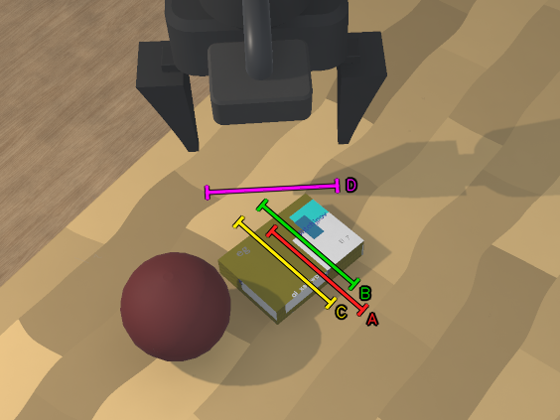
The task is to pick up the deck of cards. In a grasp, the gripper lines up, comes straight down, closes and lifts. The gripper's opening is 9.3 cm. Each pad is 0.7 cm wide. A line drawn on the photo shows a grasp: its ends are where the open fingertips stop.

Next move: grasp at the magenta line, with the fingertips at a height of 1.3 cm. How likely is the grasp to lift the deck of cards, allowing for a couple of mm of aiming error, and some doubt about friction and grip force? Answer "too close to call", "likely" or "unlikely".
unlikely
